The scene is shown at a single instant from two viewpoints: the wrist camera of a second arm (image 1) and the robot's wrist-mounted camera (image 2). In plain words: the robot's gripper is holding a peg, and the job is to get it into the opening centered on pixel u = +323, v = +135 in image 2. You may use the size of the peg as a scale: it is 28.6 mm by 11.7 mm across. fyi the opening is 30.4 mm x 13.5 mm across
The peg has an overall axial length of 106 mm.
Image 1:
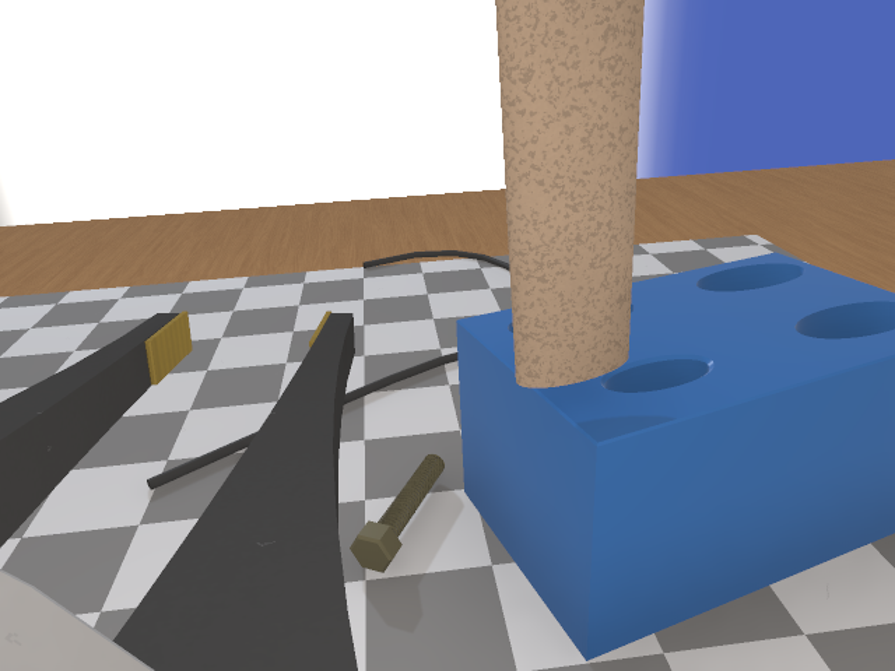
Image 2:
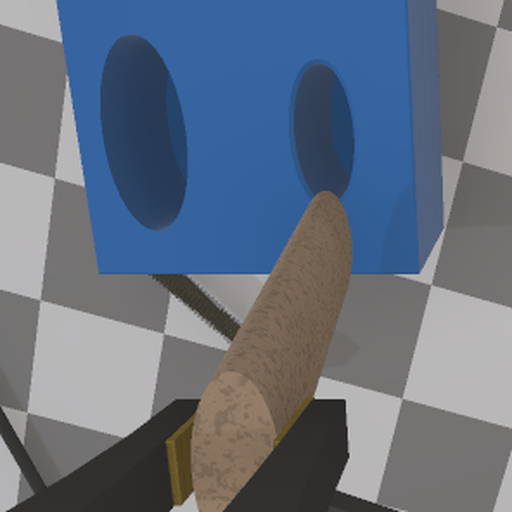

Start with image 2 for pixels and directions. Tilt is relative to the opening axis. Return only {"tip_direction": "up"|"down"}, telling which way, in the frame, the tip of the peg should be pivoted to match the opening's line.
{"tip_direction": "down"}

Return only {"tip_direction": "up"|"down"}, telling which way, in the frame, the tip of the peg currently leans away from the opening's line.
{"tip_direction": "up"}

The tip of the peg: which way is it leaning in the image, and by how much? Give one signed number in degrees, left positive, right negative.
4°

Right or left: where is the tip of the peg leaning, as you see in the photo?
left

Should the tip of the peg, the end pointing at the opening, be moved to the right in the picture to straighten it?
Yes

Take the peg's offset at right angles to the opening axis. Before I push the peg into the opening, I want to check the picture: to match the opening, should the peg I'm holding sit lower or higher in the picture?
higher

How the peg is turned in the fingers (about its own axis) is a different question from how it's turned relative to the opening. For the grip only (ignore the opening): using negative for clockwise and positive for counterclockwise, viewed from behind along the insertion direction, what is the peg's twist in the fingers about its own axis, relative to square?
-5°

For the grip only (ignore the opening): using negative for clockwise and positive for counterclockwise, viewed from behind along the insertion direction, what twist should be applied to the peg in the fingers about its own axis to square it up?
5°

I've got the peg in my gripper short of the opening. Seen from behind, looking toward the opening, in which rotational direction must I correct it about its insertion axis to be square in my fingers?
Counter-clockwise

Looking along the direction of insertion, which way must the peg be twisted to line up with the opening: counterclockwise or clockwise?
counterclockwise
